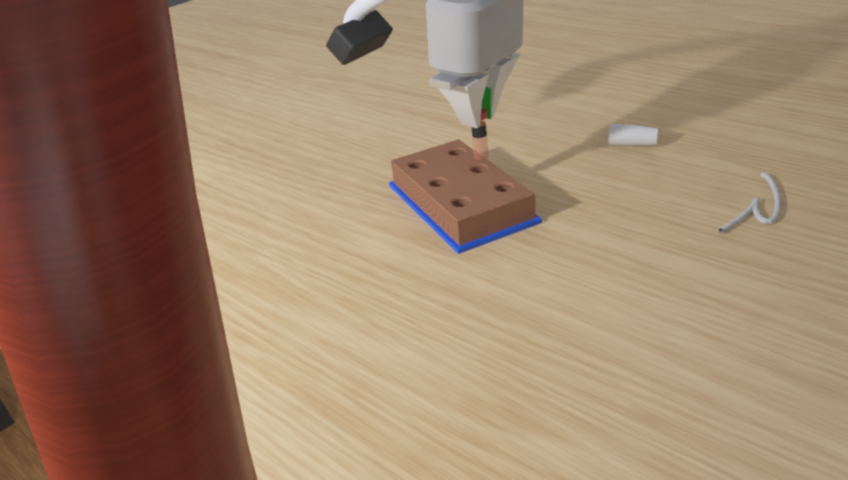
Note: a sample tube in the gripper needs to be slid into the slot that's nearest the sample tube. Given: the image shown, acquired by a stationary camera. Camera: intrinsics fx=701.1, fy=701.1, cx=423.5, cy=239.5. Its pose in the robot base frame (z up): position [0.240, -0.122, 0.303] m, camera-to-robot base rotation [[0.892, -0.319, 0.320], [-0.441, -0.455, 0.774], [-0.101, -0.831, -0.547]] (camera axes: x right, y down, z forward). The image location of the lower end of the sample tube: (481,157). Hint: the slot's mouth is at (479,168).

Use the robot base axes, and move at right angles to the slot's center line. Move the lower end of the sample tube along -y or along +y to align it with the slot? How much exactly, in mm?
-y, 3 mm
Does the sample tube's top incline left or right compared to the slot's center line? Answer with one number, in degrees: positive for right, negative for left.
-1
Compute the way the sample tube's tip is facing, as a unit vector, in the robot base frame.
[0.01, -0.03, -1.00]
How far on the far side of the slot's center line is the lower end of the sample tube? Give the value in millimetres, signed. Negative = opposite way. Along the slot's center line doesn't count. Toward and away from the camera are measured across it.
4
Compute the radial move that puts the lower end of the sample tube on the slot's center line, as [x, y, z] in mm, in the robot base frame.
[-4.3, -2.5, 0.0]
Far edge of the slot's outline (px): (478,164)
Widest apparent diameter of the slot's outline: 16 px
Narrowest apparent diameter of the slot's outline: 7 px
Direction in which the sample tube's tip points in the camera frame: [0.13, 0.84, 0.52]
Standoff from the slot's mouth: 8 mm
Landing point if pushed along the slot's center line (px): (482,165)
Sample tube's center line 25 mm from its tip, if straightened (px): (479,129)
